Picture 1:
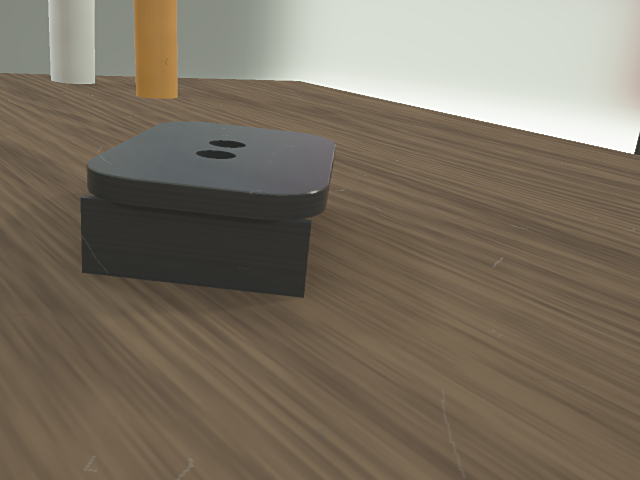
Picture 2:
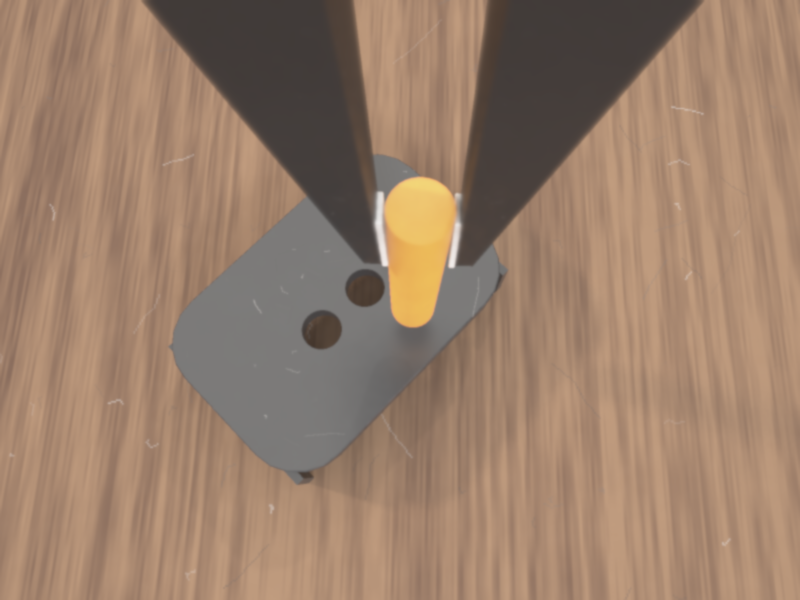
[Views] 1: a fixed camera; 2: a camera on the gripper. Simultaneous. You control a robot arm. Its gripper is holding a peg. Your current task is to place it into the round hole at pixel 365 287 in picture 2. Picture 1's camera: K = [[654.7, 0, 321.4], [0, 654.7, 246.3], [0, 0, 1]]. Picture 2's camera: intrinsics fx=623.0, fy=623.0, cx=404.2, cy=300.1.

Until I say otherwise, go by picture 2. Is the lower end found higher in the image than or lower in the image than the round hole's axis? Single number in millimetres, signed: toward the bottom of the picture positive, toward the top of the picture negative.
12
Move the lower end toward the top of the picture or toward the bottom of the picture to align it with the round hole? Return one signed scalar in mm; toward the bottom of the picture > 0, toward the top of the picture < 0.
-12
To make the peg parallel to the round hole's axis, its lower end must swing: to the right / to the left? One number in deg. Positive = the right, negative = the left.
1
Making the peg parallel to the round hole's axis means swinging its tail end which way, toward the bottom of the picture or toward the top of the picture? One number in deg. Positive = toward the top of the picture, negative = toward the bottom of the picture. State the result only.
2
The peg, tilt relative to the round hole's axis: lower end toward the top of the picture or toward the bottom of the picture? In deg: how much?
2° up
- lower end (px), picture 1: (157, 96)
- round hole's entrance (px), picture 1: (216, 154)
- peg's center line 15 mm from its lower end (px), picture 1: (156, 49)
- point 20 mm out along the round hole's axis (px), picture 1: (218, 96)
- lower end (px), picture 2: (412, 306)
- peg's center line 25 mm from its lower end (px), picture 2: (414, 286)
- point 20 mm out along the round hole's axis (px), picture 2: (360, 270)
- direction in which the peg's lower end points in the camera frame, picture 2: [-0.01, 0.23, 0.97]
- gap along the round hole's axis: 18 mm
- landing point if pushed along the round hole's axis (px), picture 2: (413, 319)
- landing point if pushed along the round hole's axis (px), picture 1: (156, 150)
